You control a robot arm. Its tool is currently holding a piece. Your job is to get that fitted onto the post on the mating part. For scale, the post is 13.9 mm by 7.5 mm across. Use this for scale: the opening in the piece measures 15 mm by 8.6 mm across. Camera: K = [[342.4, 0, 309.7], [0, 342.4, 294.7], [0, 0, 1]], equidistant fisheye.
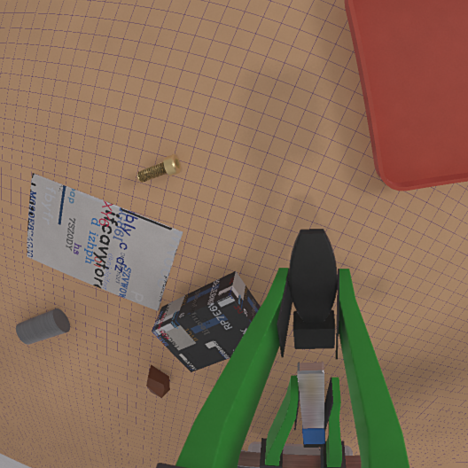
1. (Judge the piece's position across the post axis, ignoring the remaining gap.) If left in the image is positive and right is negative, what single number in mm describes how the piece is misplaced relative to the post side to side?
-2 mm
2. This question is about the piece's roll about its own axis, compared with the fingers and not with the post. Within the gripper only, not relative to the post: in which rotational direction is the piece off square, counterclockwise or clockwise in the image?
Counterclockwise
